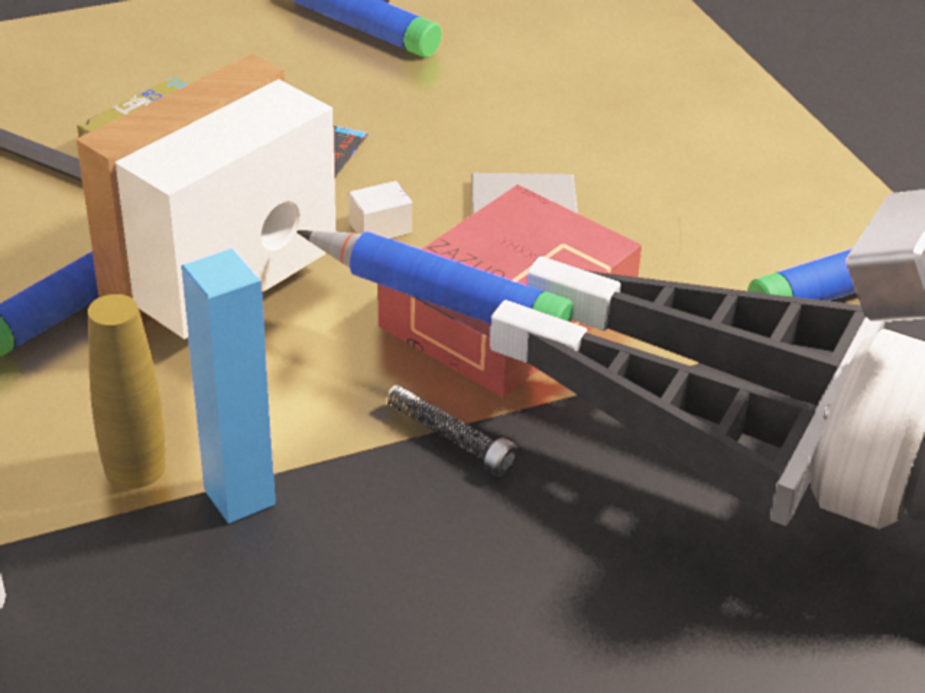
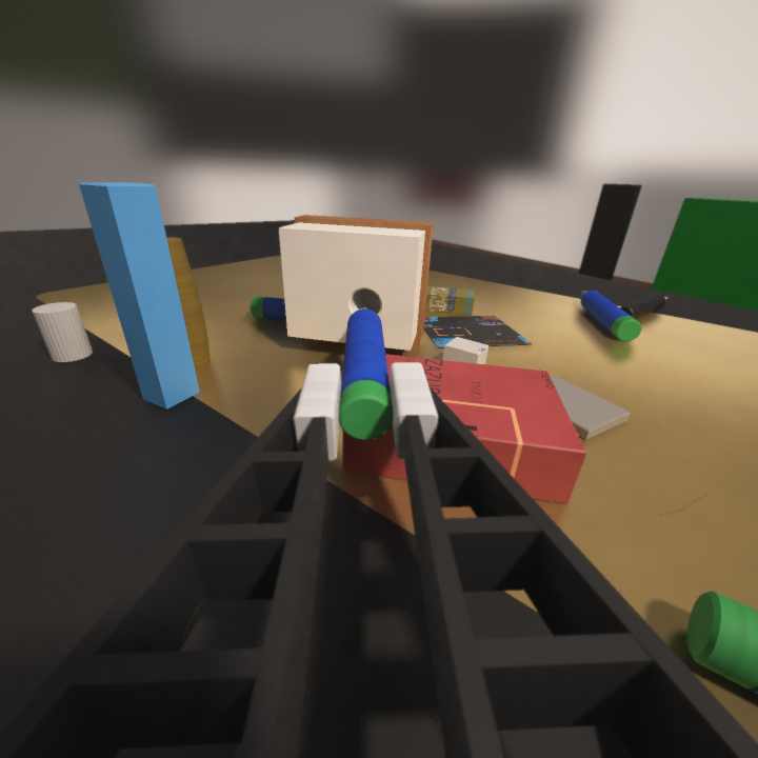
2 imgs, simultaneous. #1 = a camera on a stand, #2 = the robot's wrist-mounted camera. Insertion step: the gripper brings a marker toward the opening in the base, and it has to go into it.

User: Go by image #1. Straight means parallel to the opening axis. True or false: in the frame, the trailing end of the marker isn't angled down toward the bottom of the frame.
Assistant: True

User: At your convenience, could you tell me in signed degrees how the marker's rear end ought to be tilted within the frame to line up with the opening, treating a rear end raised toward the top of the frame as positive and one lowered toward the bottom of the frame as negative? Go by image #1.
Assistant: -10.3°

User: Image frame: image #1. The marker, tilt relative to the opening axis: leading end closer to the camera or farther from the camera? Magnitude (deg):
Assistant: closer, 9.8°

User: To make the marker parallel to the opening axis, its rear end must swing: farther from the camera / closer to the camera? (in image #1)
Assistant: closer

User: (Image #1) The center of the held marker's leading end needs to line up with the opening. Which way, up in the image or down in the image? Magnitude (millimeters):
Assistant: down, 1.3 mm

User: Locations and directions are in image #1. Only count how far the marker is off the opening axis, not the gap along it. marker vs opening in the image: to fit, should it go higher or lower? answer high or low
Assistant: low
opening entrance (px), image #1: (280, 225)
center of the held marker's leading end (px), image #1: (297, 231)
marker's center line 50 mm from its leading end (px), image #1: (416, 272)
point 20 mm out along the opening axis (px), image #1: (318, 248)
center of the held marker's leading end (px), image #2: (364, 308)
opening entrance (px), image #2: (365, 304)
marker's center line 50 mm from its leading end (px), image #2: (364, 344)
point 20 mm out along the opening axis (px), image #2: (356, 315)
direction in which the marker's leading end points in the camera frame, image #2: [-0.04, -0.48, 0.88]
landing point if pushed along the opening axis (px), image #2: (367, 304)
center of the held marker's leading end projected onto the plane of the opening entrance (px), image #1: (283, 223)
